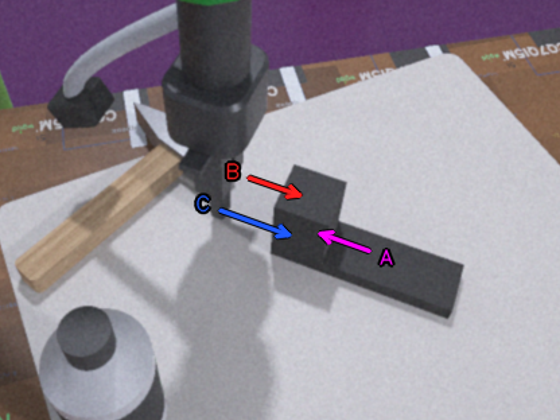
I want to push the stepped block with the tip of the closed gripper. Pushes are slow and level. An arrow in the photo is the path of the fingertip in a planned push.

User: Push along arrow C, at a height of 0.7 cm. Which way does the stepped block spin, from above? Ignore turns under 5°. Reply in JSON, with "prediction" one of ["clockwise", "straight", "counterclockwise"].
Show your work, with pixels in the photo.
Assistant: The push goes from (220, 210) to (288, 234).
In the photo, it goes mostly right.
The center of mass is at (336, 235). Projected to the push's height, it's at (333, 247).
The push's line passes through the center of mass.
Pushing right, through the center of mass, slides it with almost no turn.
Answer: {"prediction": "straight"}
